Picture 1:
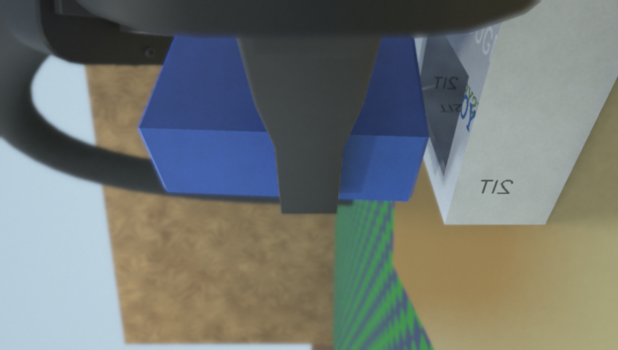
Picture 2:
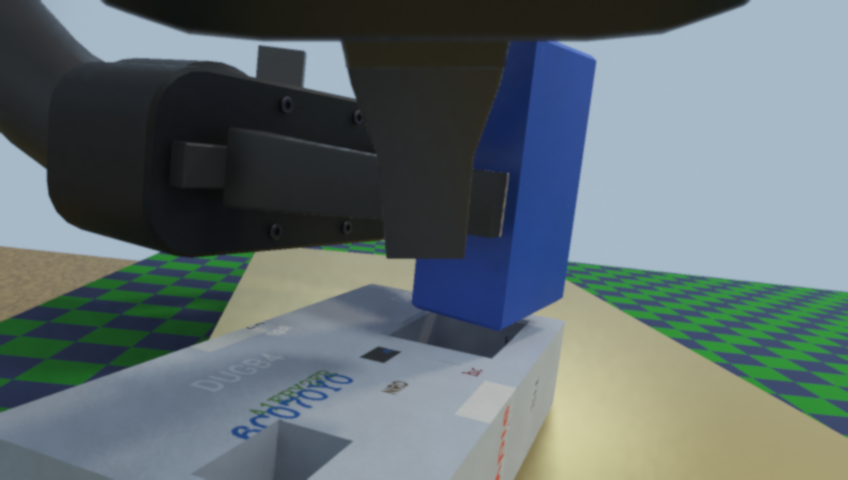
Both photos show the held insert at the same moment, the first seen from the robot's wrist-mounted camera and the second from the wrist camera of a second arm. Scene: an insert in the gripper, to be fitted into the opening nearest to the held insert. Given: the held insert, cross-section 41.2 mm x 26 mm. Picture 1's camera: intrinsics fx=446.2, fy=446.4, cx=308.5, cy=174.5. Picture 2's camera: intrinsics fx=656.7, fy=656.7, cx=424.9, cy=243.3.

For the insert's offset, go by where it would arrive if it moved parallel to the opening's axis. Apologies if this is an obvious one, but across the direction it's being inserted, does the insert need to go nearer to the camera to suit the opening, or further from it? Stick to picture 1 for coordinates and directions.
further
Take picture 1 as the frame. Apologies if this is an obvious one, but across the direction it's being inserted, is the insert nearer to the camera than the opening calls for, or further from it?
nearer
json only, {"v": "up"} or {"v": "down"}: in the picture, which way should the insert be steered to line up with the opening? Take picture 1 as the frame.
{"v": "up"}
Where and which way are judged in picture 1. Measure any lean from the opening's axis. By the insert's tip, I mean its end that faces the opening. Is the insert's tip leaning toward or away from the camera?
It's leaning toward the camera.
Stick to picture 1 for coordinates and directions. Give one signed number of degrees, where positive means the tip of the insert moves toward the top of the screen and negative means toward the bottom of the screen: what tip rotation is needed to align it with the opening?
1.6
